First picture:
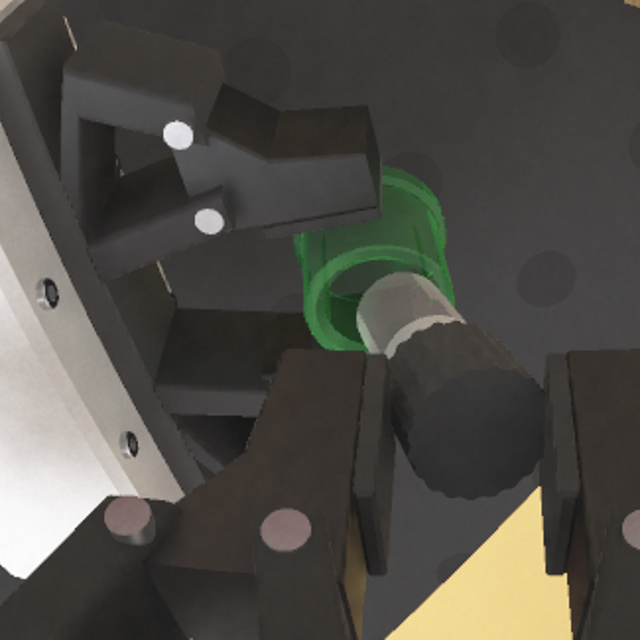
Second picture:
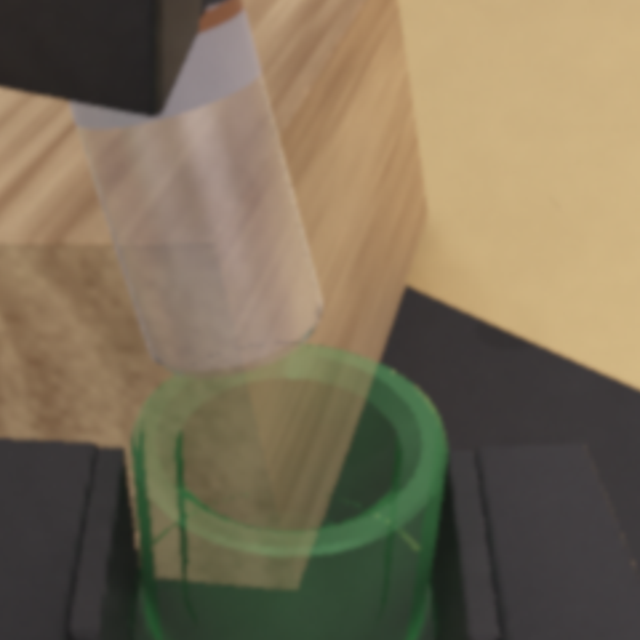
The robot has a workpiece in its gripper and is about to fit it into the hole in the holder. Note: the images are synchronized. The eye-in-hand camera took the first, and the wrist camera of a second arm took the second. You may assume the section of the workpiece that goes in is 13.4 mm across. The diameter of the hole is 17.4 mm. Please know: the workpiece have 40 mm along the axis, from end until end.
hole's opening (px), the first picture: x=379, y=309
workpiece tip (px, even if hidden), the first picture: x=399, y=312
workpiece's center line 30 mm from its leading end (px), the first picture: x=457, y=398
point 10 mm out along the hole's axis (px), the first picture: x=385, y=350
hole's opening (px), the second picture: x=289, y=435
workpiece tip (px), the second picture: x=238, y=336
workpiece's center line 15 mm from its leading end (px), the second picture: x=183, y=151
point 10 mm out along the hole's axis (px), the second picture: x=291, y=332
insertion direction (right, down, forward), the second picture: [-0.02, 0.90, 0.45]
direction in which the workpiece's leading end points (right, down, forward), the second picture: [0.24, 0.93, 0.26]
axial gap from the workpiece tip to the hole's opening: 6.9 mm
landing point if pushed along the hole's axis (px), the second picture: x=239, y=406
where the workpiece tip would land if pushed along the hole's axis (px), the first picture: x=395, y=285
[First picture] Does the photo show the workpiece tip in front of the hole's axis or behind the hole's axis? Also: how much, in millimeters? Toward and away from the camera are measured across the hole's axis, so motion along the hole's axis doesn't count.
in front, 4.2 mm
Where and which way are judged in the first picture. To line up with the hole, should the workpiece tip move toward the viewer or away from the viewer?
away
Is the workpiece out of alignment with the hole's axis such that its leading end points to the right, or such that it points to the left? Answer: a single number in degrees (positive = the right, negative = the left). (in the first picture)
-9
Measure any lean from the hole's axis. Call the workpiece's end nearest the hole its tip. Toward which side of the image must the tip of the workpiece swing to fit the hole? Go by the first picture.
Right
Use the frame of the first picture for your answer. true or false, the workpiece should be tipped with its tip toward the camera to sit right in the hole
true
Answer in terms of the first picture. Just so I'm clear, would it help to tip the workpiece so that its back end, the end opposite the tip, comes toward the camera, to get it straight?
No
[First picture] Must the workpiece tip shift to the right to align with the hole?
no
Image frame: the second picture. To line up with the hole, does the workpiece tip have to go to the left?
no
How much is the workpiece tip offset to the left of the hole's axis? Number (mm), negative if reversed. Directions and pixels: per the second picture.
3.9
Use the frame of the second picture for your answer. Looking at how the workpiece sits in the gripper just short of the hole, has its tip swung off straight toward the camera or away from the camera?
Its tip has swung 11° toward the camera.
